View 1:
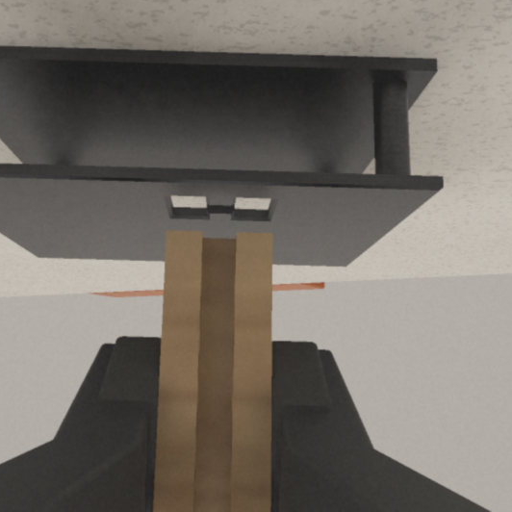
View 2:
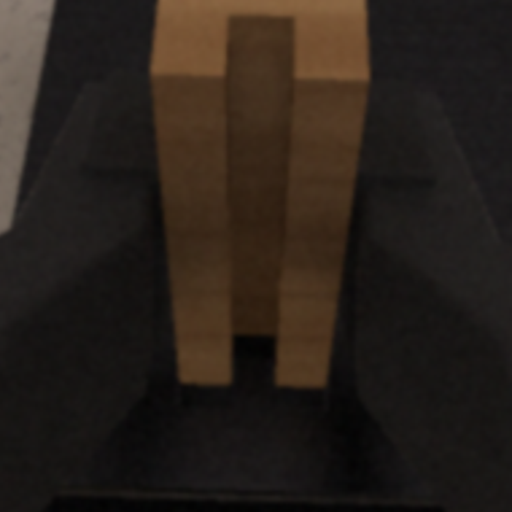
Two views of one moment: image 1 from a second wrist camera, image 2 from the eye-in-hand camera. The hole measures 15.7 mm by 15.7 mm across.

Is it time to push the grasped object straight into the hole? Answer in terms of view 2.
Yes. It's lined up and straight, so push it straight in.
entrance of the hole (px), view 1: (220, 209)
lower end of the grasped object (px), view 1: (219, 241)
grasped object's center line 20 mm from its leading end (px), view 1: (215, 375)
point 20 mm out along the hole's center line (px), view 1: (216, 341)
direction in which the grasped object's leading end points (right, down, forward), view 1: [0.03, -0.96, 0.27]
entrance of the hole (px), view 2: (253, 330)
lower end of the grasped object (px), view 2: (254, 311)
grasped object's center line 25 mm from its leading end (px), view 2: (257, 204)
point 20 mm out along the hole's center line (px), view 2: (256, 250)
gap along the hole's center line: 5 mm
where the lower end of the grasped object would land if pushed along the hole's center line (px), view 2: (254, 329)
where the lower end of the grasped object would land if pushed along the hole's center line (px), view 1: (220, 209)

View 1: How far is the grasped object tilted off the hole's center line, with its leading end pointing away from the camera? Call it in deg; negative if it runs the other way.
0

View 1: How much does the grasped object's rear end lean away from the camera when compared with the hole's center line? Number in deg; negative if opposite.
0
